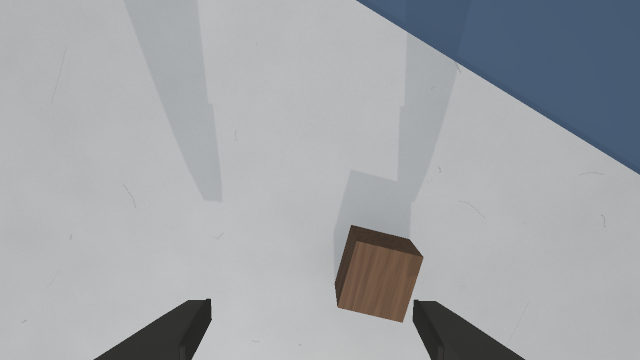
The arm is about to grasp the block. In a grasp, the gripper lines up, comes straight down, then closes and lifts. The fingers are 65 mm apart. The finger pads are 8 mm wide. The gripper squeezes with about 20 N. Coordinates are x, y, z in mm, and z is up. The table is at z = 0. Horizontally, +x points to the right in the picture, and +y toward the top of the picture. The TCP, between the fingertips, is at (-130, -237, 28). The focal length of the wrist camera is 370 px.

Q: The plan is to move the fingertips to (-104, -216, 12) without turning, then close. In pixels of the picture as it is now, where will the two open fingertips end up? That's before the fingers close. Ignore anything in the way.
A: (291, 230) and (473, 231)

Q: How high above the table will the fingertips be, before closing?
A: 12 mm

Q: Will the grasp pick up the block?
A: No

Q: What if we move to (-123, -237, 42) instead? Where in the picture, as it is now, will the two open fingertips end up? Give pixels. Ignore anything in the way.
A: (222, 333) and (449, 334)

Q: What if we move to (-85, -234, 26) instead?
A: (351, 293) and (547, 294)
